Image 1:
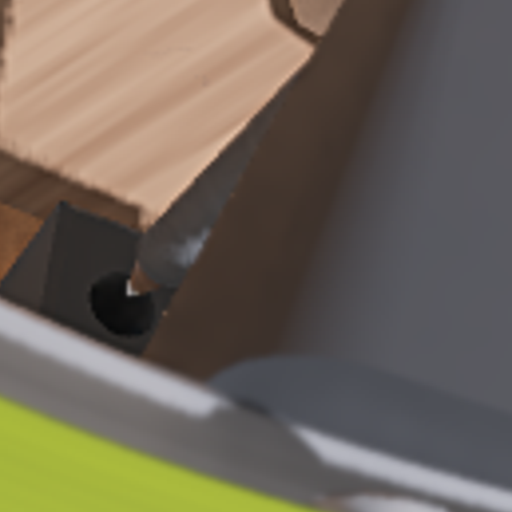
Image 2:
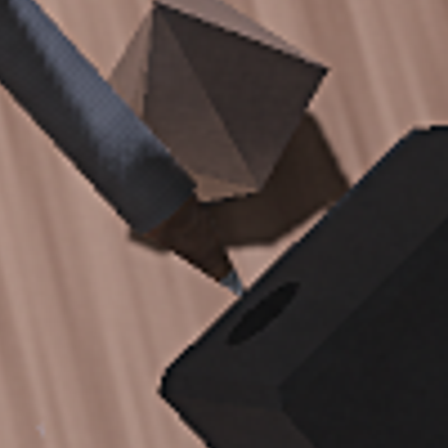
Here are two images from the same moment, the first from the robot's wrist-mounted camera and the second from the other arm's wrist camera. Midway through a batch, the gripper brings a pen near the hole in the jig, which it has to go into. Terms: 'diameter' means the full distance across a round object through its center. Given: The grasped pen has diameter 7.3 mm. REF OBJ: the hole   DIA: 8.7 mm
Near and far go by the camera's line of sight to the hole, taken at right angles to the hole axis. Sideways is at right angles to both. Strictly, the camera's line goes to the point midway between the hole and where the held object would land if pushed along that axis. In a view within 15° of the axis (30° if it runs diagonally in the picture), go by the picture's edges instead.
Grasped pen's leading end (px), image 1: [129, 293]
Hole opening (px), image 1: [122, 304]
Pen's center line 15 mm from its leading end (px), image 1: [179, 243]
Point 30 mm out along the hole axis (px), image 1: [229, 198]
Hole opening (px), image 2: [262, 313]
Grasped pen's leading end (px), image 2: [244, 295]
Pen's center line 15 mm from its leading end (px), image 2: [137, 176]
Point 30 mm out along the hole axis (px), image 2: [46, 71]
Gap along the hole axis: 2.3 mm
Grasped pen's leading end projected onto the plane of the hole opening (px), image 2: [260, 313]
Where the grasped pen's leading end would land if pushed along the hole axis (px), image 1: [123, 300]

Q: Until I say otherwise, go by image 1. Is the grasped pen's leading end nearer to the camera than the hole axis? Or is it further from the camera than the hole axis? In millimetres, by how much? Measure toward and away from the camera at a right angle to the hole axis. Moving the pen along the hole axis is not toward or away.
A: 0.5 mm further
